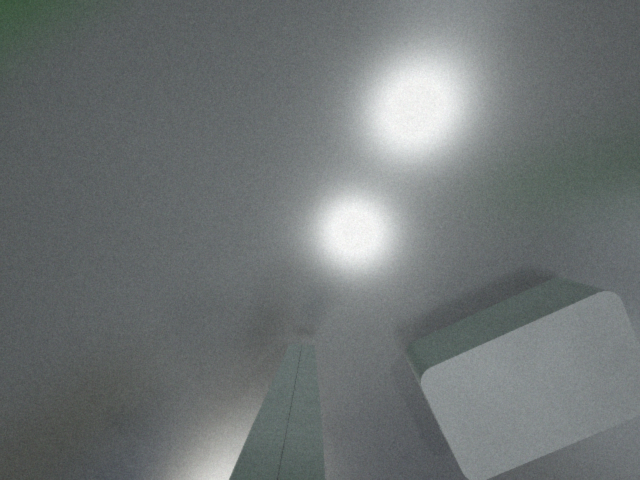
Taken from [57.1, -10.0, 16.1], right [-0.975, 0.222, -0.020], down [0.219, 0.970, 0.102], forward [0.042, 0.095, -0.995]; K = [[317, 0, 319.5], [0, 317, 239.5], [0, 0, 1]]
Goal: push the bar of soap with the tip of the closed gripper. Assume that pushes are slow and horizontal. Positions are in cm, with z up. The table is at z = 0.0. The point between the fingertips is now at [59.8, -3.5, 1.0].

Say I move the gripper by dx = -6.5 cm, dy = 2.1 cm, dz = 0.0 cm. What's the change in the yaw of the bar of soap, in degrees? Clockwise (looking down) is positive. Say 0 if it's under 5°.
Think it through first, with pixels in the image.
The push goes from [302, 348] to [438, 361].
In the image, it goes mostly right.
The center of mass is at [520, 373]. Projected to the push's height, it's at [516, 370].
The push's line passes through the center of mass.
Pushing right, through the center of mass, slides it with almost no turn.
Answer: 0

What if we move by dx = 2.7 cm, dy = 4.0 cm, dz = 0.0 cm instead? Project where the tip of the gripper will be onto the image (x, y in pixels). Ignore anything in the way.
[269, 432]
